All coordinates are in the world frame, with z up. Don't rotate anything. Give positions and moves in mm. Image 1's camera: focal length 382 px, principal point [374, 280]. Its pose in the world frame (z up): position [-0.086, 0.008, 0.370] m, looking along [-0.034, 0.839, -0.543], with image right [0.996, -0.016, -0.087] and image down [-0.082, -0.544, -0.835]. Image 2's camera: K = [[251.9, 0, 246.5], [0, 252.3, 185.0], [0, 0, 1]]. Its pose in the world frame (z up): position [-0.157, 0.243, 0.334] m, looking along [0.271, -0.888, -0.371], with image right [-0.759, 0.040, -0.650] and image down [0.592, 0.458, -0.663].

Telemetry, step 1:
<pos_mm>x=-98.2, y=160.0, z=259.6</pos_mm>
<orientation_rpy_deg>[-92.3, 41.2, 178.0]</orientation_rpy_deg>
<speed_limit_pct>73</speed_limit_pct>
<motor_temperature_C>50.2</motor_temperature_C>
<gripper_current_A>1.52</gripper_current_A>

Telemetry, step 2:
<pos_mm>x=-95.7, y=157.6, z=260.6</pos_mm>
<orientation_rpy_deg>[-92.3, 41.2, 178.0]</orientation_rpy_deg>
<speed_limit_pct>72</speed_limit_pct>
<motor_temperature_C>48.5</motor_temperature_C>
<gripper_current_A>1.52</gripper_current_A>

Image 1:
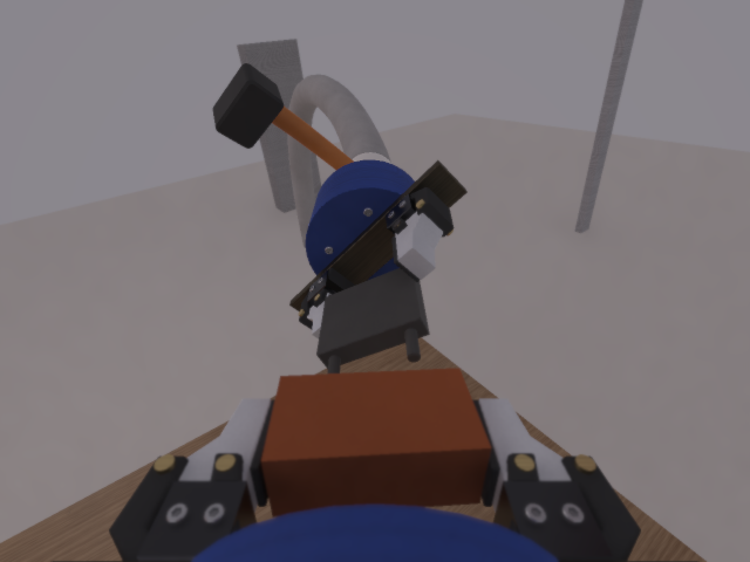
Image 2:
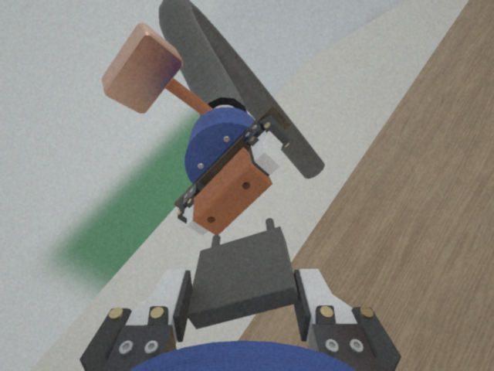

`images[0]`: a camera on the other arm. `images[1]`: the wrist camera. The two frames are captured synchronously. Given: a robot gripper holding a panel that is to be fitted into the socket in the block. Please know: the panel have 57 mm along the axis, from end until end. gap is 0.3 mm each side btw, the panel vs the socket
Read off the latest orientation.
[-92.3, 41.2, 178.0]

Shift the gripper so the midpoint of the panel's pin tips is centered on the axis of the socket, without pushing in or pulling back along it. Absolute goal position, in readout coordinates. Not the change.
x=-94.9, y=158.6, z=270.9

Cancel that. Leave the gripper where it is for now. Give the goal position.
x=-95.7, y=157.6, z=260.6
